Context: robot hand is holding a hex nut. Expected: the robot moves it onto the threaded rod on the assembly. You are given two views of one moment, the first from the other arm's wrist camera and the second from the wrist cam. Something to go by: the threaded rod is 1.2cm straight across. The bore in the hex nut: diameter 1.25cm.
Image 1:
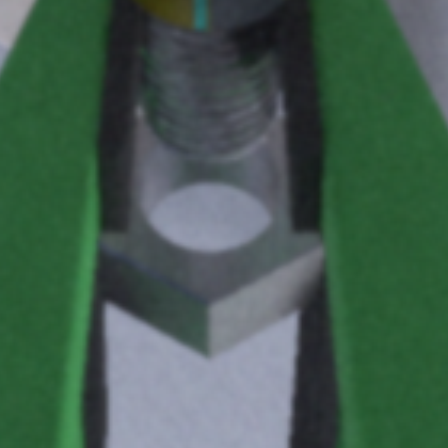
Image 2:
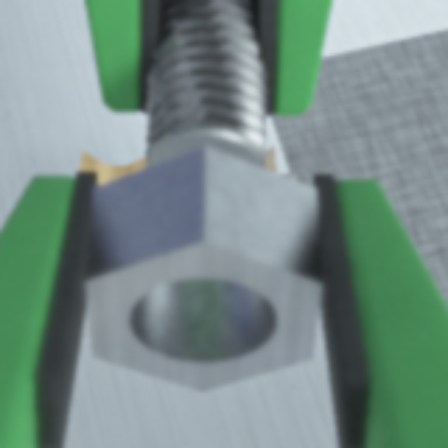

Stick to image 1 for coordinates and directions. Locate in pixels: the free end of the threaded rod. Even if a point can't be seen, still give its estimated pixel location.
(209, 103)
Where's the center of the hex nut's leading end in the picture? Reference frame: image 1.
(209, 185)
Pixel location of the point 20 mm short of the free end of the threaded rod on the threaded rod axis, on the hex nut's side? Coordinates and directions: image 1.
(209, 212)
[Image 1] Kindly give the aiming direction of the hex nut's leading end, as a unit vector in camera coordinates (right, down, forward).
[0.00, -0.69, -0.73]
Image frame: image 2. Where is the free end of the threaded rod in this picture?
(205, 170)
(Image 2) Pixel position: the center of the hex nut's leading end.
(205, 225)
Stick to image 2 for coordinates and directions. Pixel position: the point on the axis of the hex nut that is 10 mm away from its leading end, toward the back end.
(203, 319)
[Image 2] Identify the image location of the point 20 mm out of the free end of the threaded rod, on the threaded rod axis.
(202, 357)
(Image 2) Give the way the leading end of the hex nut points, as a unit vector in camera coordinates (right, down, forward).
[-0.01, -0.69, 0.72]
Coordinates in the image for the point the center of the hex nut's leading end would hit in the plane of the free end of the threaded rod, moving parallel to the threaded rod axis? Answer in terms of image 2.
(206, 150)
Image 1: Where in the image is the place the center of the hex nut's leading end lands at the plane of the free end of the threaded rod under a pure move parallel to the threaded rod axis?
(209, 136)
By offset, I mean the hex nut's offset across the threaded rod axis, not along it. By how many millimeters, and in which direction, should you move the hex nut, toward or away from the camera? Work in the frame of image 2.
3 mm away from the camera
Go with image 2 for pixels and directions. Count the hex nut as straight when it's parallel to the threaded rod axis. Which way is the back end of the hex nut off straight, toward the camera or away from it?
Toward the camera, by 3°.
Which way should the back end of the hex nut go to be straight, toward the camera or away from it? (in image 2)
Away from the camera, by 3°.
